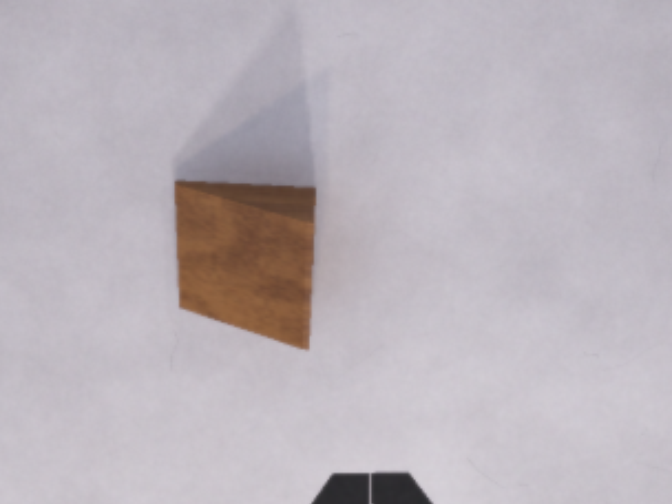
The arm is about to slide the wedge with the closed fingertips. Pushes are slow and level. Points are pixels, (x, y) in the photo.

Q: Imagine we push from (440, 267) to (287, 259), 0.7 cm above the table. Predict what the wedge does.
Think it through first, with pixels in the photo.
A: In the photo, it goes mostly left.
The center of mass is at (262, 260).
The push's line passes through the center of mass.
Pushing left, through the center of mass, slides it with almost no turn.
Answer: It slides along with almost no turn.
